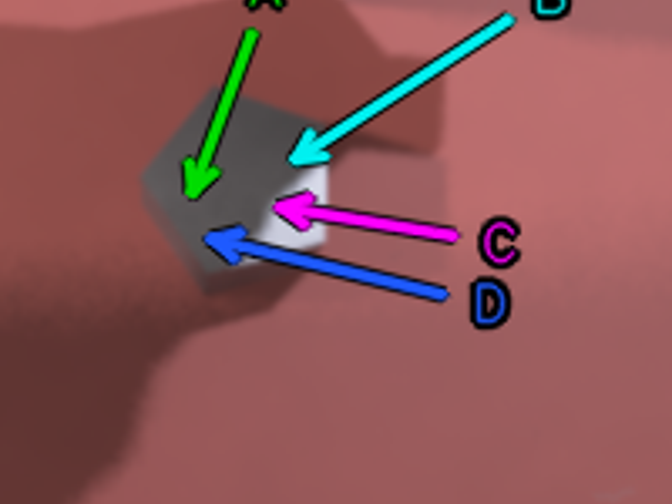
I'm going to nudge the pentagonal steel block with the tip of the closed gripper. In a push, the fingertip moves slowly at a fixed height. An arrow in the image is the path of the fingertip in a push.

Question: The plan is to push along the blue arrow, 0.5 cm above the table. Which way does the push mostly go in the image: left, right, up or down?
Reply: left

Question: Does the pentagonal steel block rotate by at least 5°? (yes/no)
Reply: yes
